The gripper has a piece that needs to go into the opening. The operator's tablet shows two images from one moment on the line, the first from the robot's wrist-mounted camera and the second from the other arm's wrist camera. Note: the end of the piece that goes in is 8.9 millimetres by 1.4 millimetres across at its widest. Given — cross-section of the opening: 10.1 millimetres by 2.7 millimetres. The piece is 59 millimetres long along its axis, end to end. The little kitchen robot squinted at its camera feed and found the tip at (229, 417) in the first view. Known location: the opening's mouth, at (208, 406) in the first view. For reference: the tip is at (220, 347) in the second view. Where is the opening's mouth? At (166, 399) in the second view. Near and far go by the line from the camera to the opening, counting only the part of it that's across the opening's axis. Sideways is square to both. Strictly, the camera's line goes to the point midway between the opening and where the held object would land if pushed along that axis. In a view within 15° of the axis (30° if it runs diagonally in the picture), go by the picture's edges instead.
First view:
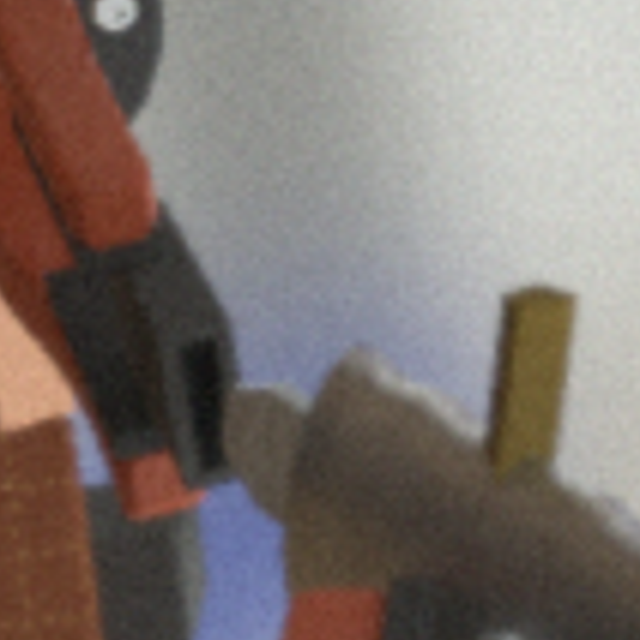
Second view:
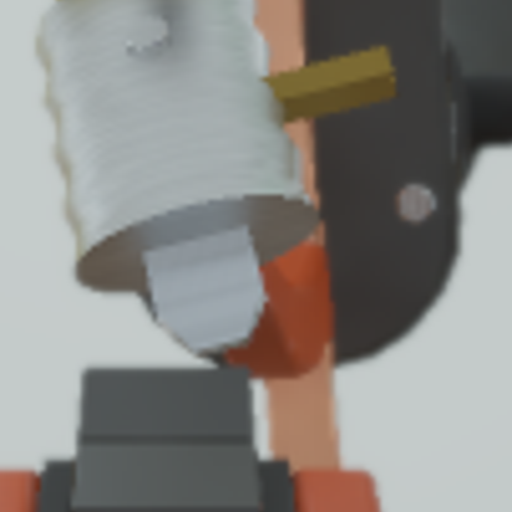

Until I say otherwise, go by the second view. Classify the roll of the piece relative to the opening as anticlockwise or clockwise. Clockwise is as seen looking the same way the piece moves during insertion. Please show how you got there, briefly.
Across its tip, its midline runs from (194, 354) to (247, 341)
Matched to the opening, that would run from (194, 350) to (247, 345)
So it's rolled about 13° clockwise
Answer: clockwise
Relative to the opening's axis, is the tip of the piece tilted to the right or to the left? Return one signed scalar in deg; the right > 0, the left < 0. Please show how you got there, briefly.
Tip at (220, 347)
30 mm back along its center line: (163, 103)
If it were straight, that would be at (213, 221)
The difference has a component of 47.1 px to the left
At about 11.14 px/mm, that's 47.1 / 11.14 = 4.2 mm
Its rear end leans asin(4.2 / 30) = 8° that way, so its tip points to the right
Answer: +8
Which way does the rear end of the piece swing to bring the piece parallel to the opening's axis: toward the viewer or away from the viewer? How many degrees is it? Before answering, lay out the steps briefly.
Tip at (220, 347)
30 mm back along its center line: (163, 103)
If it were straight, that would be at (213, 221)
The difference has a component of 129.1 px toward the viewer
At about 10.79 px/mm, that's 129.1 / 10.79 = 12.0 mm
Its rear end leans asin(12.0 / 30) = 24° that way, so its tip points away from the viewer
Answer: away, 24 degrees
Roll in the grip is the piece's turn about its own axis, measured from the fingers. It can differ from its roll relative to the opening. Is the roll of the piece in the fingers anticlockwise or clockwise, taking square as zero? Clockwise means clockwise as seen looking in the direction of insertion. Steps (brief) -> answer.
Across its tip, its midline runs from (194, 354) to (247, 341)
Square in the fingers, that would run from (194, 350) to (247, 345)
So it's rolled about 13° clockwise
Answer: clockwise
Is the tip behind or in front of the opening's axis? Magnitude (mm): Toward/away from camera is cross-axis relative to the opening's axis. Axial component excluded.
behind, 0.3 mm
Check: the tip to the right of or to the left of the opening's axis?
right
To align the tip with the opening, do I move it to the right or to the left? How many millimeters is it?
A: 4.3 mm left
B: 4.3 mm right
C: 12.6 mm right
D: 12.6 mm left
A
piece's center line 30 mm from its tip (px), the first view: (537, 626)
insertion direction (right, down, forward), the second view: [0.00, 0.19, -0.98]
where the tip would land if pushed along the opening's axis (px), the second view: (224, 402)
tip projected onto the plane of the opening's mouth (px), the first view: (195, 351)
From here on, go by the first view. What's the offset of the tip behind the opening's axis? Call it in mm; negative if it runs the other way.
-4.2
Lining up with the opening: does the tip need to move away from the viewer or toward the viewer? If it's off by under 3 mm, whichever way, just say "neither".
away
